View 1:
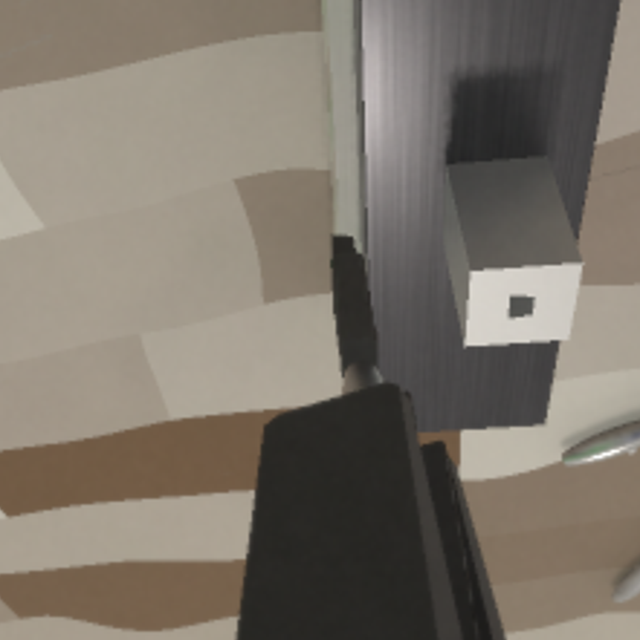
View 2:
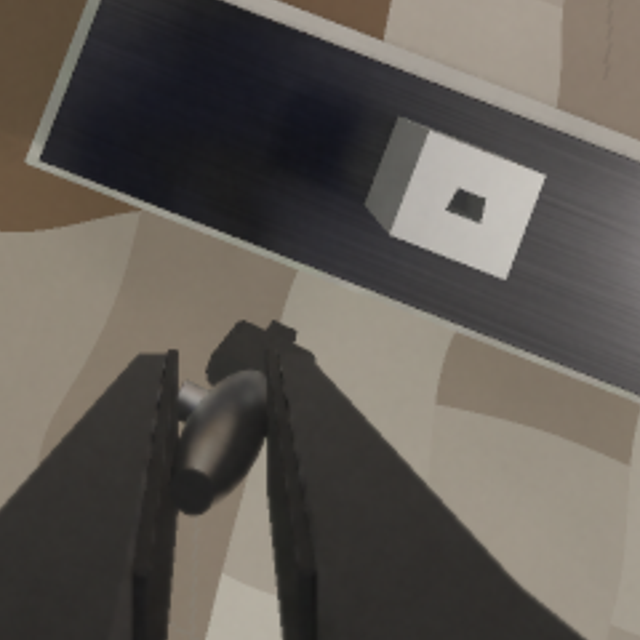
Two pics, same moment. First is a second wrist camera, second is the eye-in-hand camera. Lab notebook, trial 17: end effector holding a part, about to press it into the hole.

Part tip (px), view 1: (342, 247)
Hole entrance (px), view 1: (521, 306)
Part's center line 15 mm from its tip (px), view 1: (355, 330)
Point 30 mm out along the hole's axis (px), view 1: (580, 528)
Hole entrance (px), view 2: (467, 205)
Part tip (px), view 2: (281, 335)
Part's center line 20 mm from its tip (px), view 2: (254, 381)
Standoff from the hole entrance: 2.0 mm
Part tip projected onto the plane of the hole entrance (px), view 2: (280, 329)
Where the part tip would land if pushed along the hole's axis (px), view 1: (341, 234)

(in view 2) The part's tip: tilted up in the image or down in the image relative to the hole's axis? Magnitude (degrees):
5° down

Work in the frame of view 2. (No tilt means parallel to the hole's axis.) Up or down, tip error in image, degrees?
Down 5°

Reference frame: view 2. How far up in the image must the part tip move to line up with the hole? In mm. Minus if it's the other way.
14.8

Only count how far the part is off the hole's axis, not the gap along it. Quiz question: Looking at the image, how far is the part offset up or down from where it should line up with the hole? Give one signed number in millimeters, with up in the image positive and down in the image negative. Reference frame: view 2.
-14.8 mm

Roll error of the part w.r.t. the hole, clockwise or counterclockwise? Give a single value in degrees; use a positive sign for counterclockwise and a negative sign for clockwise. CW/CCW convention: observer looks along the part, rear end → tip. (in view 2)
0

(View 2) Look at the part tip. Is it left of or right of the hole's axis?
Left

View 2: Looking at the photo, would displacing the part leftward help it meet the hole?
No

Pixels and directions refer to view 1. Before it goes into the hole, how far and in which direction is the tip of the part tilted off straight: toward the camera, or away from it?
12° away from the camera

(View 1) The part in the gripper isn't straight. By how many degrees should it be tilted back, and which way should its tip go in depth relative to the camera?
12°, tip toward the camera
